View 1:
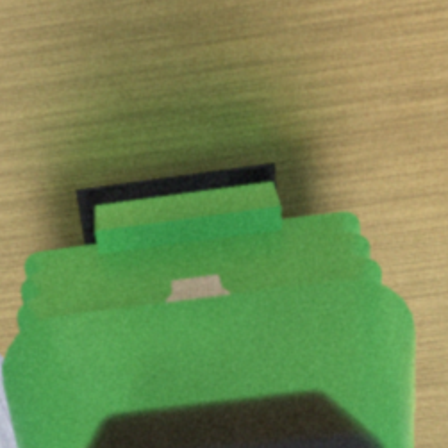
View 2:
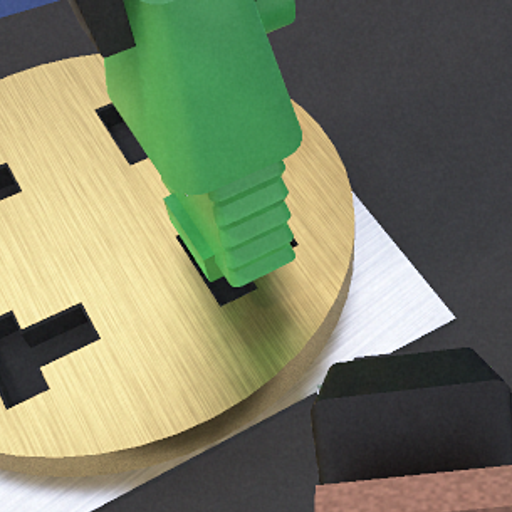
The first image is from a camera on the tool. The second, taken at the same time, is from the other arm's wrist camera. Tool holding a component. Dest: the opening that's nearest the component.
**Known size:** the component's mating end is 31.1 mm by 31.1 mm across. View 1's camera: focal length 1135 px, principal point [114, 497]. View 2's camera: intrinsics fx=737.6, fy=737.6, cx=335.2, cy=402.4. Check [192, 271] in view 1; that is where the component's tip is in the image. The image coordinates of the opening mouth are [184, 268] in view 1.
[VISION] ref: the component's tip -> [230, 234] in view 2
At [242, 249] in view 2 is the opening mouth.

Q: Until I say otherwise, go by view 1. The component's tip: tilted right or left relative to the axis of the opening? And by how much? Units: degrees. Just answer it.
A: 0°
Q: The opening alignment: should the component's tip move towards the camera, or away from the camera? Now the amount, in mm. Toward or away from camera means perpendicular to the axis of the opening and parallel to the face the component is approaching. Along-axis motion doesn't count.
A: Away, 3 mm
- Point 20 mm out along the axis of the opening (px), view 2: [235, 210]
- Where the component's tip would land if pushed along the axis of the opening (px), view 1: [189, 252]
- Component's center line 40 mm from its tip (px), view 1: [207, 380]
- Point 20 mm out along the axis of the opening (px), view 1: [190, 316]
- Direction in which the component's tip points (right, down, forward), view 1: [0.00, -0.58, 0.81]
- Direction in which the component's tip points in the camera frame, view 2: [0.03, 0.46, 0.89]
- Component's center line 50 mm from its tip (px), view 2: [204, 120]
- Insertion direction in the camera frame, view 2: [0.01, 0.47, 0.89]
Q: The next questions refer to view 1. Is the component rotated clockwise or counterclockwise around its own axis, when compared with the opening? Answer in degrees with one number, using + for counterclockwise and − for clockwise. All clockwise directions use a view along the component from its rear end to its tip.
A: 0
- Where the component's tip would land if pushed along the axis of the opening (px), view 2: [233, 250]
